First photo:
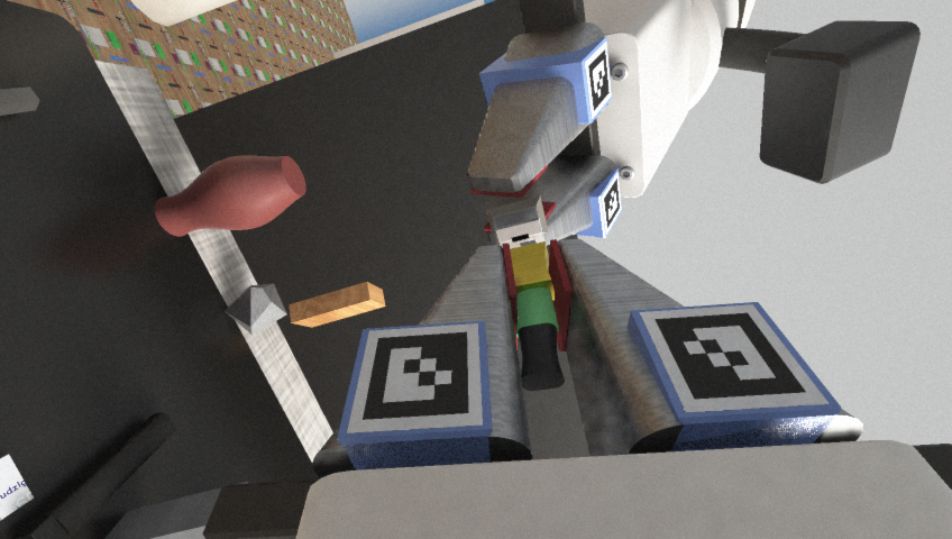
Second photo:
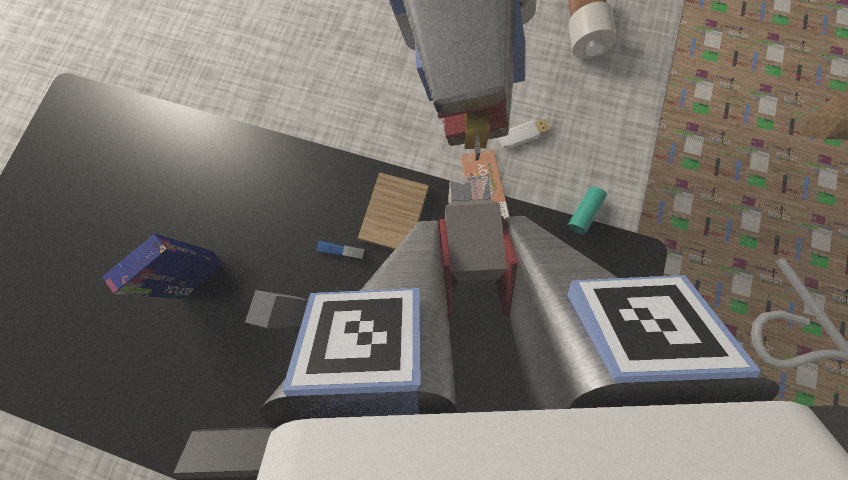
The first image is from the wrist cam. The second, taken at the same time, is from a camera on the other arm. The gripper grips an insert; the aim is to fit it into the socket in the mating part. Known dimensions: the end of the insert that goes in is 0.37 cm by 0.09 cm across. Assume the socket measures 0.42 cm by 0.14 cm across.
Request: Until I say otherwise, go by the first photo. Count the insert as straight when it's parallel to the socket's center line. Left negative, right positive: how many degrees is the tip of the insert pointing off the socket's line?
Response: 3°

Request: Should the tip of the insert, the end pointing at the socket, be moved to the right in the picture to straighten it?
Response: No

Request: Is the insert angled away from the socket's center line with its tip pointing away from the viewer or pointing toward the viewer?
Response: Away

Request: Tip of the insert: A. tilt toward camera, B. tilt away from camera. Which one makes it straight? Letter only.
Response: A

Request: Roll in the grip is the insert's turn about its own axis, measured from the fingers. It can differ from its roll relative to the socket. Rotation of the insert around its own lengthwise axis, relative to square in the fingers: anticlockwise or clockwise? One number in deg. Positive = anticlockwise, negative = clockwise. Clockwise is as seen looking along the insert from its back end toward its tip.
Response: 12

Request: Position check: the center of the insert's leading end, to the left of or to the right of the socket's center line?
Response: Right

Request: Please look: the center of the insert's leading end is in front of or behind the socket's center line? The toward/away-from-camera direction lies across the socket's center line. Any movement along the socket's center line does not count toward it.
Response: In front

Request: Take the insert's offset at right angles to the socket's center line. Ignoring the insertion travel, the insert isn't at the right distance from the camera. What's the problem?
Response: It's too close to the camera.
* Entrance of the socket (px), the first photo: (520, 238)
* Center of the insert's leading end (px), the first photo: (528, 242)
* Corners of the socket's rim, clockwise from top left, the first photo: (511, 237), (527, 233), (529, 238), (512, 242)
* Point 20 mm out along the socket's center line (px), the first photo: (529, 291)
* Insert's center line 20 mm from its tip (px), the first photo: (534, 300)
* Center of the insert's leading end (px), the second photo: (477, 156)
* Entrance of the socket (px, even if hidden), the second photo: (467, 186)
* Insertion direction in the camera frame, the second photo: [0.04, 0.96, -0.29]
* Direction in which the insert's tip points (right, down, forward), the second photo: [0.01, 0.94, -0.33]
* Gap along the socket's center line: 6.7 mm
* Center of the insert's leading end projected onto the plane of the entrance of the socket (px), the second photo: (480, 182)
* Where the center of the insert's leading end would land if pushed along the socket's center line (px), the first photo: (525, 226)
